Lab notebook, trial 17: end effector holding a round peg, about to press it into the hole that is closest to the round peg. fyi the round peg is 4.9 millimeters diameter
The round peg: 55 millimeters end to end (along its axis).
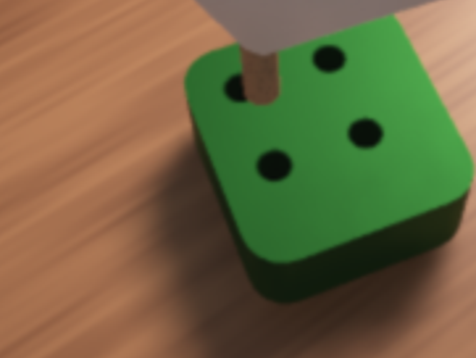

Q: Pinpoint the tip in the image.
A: [262, 91]

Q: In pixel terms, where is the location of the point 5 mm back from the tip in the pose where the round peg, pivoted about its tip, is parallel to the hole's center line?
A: [260, 71]

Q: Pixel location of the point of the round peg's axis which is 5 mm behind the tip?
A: [260, 71]

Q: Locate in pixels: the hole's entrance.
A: [274, 165]

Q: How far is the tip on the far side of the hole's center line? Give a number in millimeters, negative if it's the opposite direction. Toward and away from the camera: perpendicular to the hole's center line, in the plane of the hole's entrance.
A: 0.0

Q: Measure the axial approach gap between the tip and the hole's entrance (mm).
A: 21.6 mm

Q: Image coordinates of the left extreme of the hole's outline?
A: [256, 167]

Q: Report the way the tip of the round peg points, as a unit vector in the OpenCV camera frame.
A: [-0.06, 0.52, 0.85]

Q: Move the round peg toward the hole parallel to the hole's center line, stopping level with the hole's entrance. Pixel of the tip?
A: [268, 166]

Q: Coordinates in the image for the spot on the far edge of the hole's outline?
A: [272, 150]
